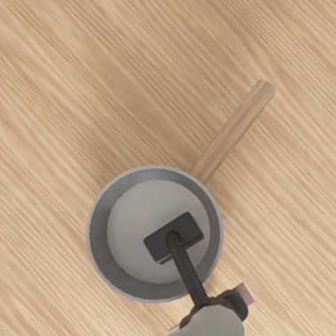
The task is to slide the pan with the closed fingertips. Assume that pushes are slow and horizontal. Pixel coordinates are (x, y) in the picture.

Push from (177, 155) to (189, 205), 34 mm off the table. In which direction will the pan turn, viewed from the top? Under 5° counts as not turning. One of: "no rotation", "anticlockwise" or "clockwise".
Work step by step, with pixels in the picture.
In the picture, it goes mostly down.
The center of mass is at (161, 226).
The push's line passes right of the center of mass.
Pushing down, right of the center of mass, turns it clockwise.
Answer: clockwise
